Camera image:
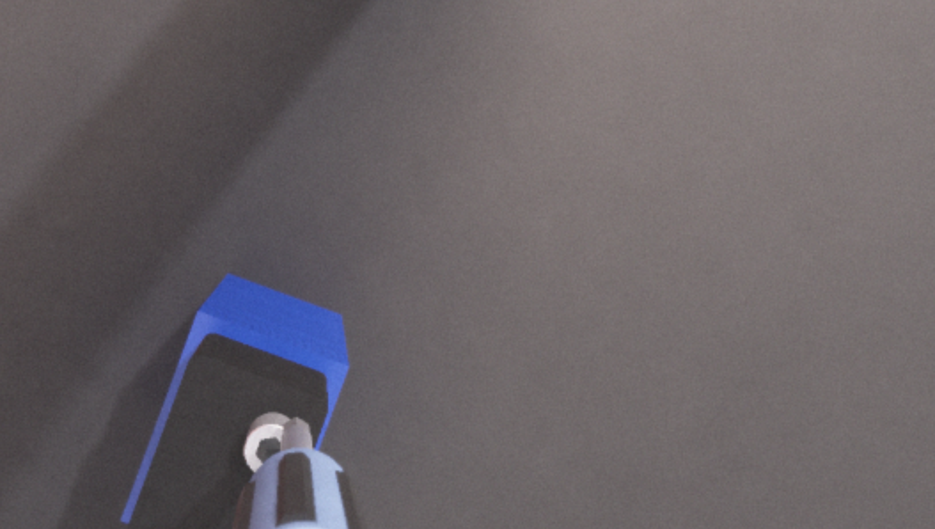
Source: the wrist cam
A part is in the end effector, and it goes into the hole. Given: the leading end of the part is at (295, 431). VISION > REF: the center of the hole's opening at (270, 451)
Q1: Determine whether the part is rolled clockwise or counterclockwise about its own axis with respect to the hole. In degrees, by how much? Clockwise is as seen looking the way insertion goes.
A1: 18° counterclockwise
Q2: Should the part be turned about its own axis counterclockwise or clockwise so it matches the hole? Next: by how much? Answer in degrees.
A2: 18° clockwise
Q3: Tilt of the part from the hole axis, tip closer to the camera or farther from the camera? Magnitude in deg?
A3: 8° farther
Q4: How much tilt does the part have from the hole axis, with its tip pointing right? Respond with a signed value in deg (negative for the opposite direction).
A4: -2
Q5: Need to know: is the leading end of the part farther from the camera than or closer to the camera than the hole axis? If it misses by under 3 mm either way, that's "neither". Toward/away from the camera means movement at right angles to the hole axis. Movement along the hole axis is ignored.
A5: closer
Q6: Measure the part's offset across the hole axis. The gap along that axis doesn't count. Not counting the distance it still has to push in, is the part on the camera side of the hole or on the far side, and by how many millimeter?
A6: On the camera side, 8 mm.
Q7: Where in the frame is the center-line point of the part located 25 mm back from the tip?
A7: (296, 457)
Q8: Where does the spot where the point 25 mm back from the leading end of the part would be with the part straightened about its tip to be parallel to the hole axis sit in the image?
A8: (292, 471)
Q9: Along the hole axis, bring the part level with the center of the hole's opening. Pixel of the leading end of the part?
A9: (296, 428)
